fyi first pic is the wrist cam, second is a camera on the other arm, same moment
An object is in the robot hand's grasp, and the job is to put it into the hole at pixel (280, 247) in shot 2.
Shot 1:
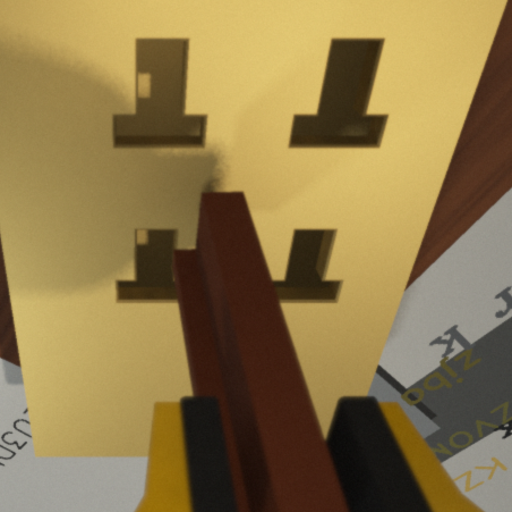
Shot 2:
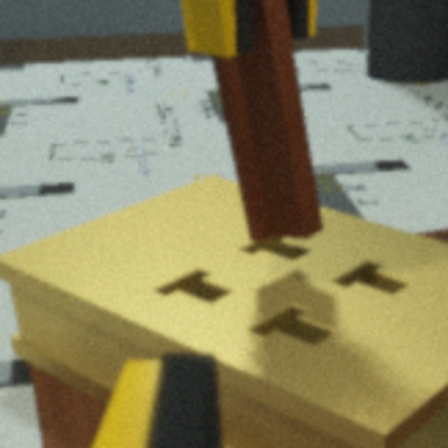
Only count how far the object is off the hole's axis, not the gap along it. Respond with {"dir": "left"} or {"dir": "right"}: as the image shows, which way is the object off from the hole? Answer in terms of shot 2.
{"dir": "right"}
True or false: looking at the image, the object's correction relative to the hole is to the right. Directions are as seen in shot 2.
False
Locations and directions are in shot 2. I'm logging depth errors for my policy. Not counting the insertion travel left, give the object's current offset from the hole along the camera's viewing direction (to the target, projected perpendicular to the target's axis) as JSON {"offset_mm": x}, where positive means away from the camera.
{"offset_mm": -20.3}
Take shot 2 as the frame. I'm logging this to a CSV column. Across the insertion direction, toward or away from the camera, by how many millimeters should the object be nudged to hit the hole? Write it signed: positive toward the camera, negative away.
-20.3
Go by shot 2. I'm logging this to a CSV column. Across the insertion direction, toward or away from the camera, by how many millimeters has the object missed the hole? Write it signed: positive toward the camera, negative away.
20.3
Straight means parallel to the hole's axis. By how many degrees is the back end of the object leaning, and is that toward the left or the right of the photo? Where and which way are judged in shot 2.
10°, toward the left.
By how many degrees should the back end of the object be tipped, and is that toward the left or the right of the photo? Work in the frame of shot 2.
10°, toward the right.
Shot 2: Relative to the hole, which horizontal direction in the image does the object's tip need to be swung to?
Left
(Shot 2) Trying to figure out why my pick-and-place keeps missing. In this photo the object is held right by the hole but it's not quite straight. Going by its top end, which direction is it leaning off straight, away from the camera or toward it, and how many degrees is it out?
Away from the camera, 4°
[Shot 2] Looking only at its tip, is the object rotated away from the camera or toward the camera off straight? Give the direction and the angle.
Toward the camera, 4°
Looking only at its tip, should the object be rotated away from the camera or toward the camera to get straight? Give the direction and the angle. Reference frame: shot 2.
Away from the camera, 4°
